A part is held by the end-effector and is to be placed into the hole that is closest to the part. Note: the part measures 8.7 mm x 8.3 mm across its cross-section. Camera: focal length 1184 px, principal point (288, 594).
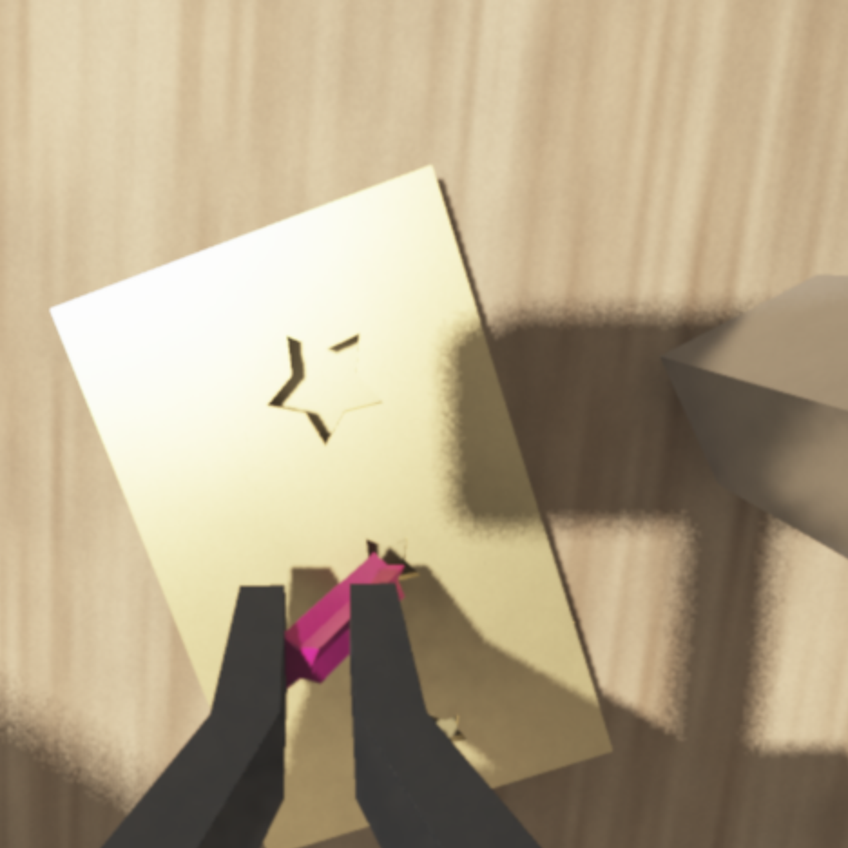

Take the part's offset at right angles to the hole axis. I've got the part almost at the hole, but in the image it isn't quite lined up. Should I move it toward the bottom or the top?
top
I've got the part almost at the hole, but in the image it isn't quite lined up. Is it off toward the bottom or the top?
bottom
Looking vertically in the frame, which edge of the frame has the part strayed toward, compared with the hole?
The bottom edge
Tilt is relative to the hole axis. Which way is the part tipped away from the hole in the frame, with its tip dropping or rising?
rising
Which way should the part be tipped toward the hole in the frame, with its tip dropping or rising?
dropping
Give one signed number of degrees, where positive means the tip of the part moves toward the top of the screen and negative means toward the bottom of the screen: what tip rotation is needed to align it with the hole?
-7
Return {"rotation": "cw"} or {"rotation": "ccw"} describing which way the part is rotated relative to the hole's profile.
{"rotation": "cw"}
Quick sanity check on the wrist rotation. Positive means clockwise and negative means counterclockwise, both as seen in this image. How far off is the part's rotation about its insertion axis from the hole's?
18°
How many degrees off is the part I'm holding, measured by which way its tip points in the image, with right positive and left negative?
23°
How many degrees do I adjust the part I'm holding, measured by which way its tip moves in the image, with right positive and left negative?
-23°
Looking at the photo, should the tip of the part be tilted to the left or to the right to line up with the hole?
To the left.
